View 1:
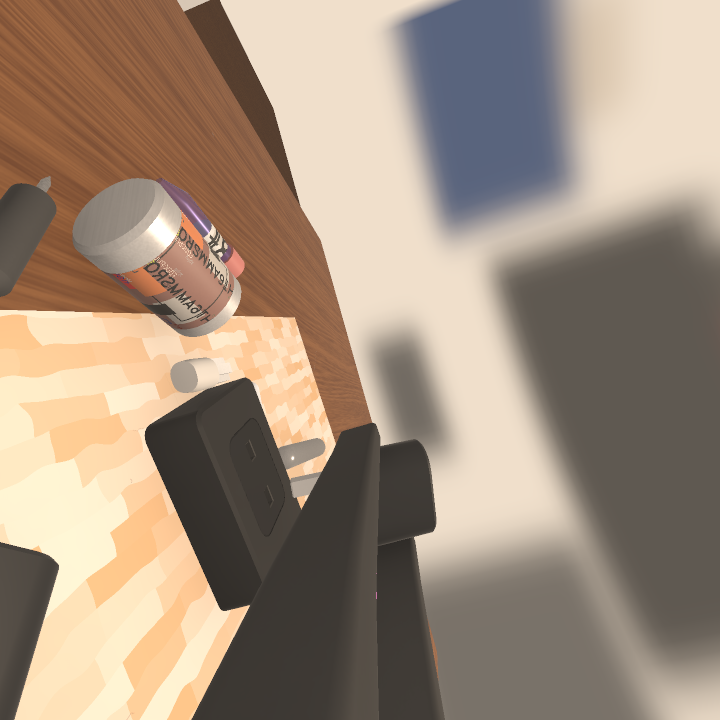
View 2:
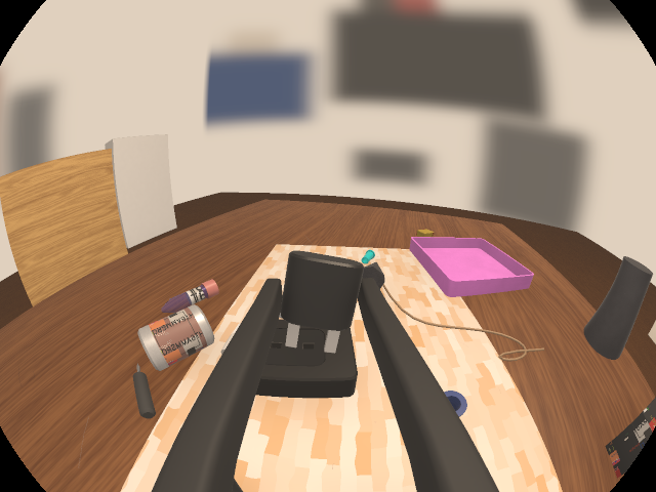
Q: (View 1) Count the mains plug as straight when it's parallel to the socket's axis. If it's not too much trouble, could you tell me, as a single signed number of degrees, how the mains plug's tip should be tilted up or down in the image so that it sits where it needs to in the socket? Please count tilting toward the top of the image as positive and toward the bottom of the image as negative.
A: -3°
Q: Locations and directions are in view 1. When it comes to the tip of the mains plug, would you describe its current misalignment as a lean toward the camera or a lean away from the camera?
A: Toward
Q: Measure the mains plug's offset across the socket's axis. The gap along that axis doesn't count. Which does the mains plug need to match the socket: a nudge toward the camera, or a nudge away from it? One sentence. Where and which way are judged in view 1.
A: It needs a nudge away from the camera.
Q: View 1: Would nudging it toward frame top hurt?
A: No
